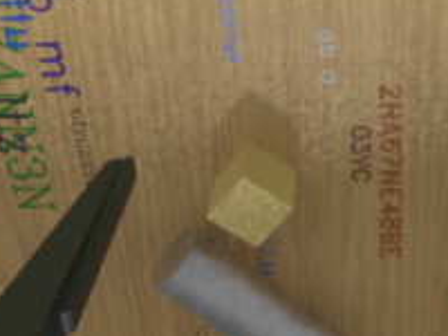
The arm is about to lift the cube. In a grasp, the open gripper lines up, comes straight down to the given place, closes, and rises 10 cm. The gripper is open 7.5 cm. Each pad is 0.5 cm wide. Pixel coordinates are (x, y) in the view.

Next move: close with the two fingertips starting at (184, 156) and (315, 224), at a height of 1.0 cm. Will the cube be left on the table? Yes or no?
No
